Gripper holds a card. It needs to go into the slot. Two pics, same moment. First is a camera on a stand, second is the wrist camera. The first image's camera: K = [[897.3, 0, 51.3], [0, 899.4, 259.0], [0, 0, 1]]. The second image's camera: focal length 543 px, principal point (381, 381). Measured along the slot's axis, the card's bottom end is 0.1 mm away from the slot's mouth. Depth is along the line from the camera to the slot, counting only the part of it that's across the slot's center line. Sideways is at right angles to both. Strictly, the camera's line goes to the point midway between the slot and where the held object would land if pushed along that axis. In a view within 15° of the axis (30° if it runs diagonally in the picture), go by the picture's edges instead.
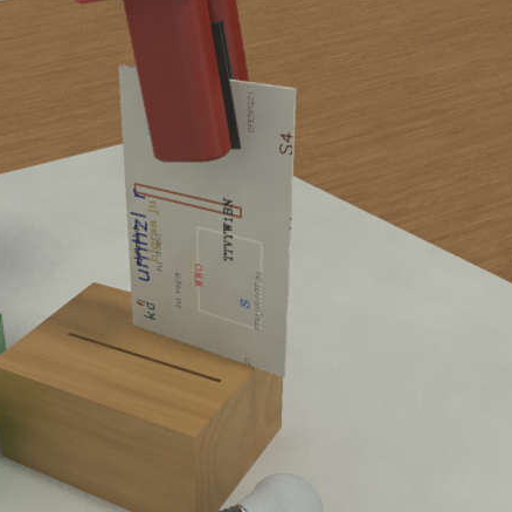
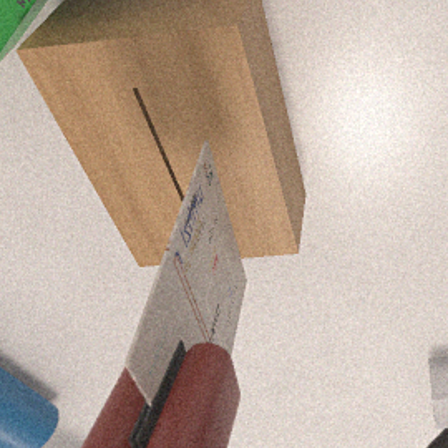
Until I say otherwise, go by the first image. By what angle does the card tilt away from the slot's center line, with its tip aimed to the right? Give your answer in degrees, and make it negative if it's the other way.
0

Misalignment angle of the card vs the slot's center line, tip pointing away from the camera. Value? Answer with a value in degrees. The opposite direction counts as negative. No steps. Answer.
0

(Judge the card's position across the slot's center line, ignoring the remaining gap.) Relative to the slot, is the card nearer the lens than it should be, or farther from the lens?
Farther

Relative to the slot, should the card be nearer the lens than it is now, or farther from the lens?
Nearer

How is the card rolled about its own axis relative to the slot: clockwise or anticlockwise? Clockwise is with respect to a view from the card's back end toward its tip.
clockwise

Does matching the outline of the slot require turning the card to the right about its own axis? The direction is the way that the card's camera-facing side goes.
yes
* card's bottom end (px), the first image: (204, 349)
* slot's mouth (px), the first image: (140, 356)
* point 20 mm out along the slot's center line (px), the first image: (137, 300)
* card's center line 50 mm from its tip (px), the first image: (202, 200)
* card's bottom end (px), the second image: (228, 217)
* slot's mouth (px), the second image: (174, 178)
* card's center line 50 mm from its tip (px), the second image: (199, 326)
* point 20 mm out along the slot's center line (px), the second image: (158, 217)
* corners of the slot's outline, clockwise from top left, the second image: (133, 91), (138, 91), (205, 246), (201, 247)
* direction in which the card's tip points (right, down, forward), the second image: [-0.01, -0.79, 0.61]
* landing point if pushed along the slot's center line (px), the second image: (228, 217)
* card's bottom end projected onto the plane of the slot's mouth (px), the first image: (204, 349)
